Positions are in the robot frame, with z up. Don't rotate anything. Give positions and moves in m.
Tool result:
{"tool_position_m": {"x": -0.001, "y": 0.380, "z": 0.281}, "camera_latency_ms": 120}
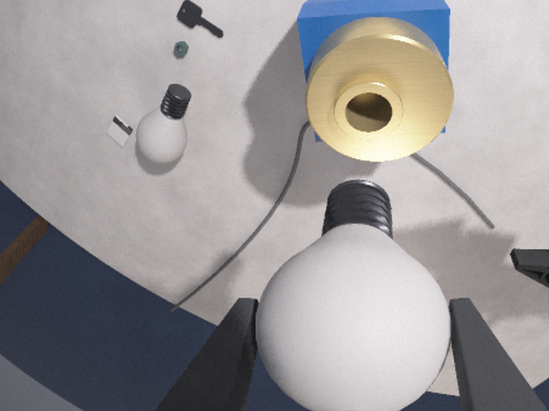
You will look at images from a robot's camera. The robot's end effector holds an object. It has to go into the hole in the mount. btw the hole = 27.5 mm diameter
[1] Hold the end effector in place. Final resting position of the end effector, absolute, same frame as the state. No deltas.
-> {"x": -0.001, "y": 0.380, "z": 0.281}
